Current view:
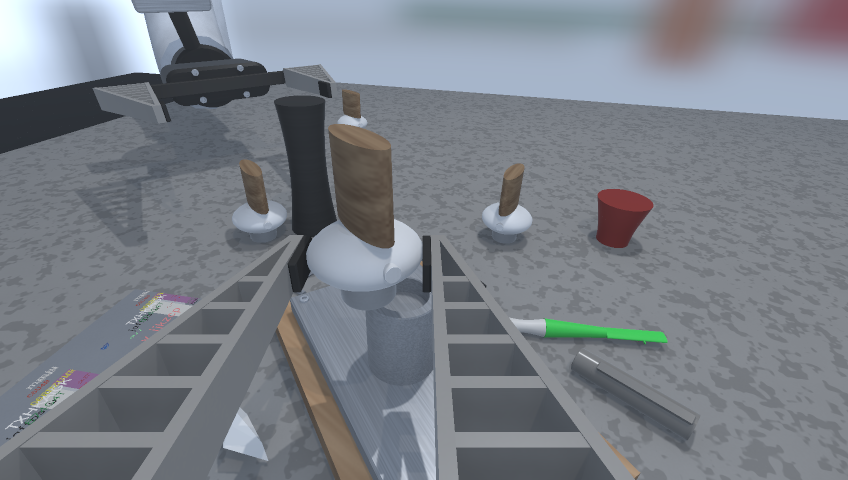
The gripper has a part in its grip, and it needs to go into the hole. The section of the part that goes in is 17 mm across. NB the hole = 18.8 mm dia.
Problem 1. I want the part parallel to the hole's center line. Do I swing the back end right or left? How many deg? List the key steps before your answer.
Tip at (369, 294)
30 mm back along its center line: (362, 205)
If it were straight, that would be at (365, 208)
The difference has a component of 3.1 px left
At about 3.67 px/mm, that's 3.1 / 3.67 = 0.8 mm
Its back end leans asin(0.8 / 30) = 2° that way, so its tip points right
Answer: Right, 2 degrees
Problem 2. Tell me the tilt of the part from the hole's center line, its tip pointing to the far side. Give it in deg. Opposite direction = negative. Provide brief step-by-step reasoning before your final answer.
If it were straight, the part would be seen about 51° from end-on
It's seen about 55° from end-on
Its back end leans 55 - 51 = 4° to the far side, so its tip points to the near side
Answer: -4
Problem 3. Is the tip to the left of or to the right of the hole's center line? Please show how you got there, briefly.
Tip at (369, 294), hole at (402, 293)
Gap along the axis ≈ 9.3 mm
Pushed straight in, it lands at (370, 316)
Its miss has a component of 32.7 px left
Scale that way ≈ 2.98 px/mm
Offset = 32.7 / 2.98 = 11.0 mm
Answer: Left
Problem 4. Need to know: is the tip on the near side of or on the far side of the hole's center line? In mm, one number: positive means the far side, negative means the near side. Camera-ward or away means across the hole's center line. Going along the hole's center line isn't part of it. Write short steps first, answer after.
Tip at (369, 294), hole at (402, 293)
Gap along the axis ≈ 9.3 mm
Pushed straight in, it lands at (370, 316)
Its miss has a component of 22.8 px to the near side
Scale that way ≈ 1.95 px/mm
Offset = 22.8 / 1.95 = 11.7 mm
Answer: -11.7
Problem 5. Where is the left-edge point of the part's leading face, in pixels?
(343, 295)
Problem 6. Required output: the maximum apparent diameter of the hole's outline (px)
53 px
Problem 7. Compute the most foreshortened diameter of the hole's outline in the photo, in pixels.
34 px
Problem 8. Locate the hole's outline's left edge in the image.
(375, 293)
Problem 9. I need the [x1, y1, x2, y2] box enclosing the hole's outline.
[375, 277, 429, 310]
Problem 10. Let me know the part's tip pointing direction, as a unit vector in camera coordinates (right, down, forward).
[0.00, 0.88, 0.47]
